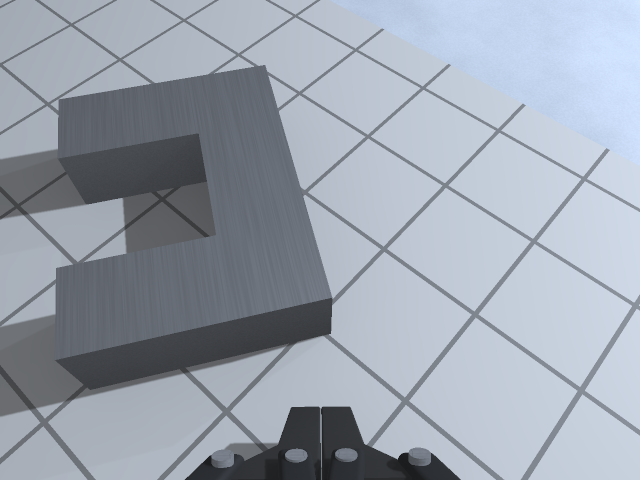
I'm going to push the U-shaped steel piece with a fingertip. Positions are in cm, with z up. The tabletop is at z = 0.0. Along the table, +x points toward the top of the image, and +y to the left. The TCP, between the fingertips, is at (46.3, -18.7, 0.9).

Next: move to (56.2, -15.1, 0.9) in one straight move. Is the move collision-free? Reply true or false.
false

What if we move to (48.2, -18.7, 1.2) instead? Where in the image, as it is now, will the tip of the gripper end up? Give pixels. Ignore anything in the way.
(321, 367)

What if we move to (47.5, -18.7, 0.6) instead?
(321, 398)
